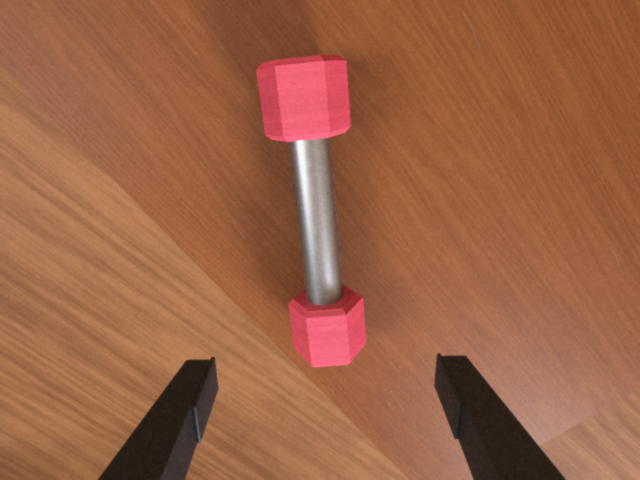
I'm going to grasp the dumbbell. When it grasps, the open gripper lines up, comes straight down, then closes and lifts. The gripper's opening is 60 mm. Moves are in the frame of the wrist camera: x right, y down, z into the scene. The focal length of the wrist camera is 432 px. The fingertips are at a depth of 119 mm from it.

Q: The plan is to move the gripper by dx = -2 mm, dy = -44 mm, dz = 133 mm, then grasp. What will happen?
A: It slips out of the fingers as they lift.

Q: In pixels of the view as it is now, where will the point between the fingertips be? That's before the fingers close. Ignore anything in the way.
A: (320, 226)

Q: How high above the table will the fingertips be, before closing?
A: 28 mm

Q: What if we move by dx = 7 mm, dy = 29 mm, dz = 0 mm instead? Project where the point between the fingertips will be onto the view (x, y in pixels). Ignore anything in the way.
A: (351, 475)

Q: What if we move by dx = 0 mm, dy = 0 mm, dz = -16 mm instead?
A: (326, 390)

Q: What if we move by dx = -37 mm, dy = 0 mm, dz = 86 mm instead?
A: (244, 316)
